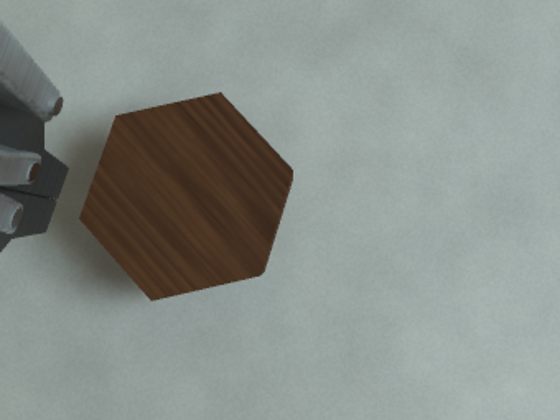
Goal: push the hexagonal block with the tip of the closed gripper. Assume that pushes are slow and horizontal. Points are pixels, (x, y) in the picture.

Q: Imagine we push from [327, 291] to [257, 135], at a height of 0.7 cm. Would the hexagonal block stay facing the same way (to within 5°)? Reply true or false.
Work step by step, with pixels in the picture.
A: In the picture, it goes mostly up.
The center of mass is at [194, 198].
The push's line passes right of the center of mass.
Pushing up, right of the center of mass, turns it counterclockwise.
Answer: false
